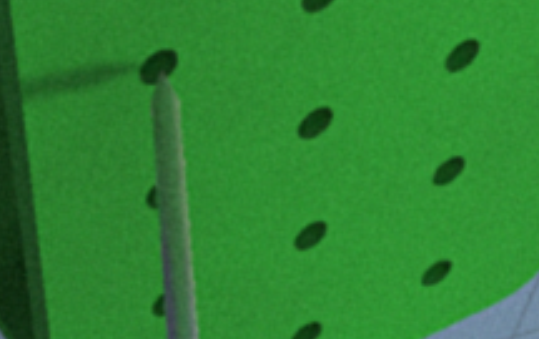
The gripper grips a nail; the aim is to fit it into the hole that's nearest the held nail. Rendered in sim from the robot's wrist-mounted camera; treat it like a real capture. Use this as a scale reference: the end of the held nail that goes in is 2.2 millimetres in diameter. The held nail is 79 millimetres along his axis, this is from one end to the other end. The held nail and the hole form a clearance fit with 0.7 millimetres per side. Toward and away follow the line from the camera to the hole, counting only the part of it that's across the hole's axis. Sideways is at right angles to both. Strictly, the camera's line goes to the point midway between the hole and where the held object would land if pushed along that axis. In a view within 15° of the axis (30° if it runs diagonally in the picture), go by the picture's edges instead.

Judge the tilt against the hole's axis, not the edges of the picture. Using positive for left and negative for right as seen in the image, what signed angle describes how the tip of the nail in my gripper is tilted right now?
-22°
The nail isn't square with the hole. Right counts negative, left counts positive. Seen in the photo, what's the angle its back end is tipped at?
22°
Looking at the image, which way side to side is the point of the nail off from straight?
Right
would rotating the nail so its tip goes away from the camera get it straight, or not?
no
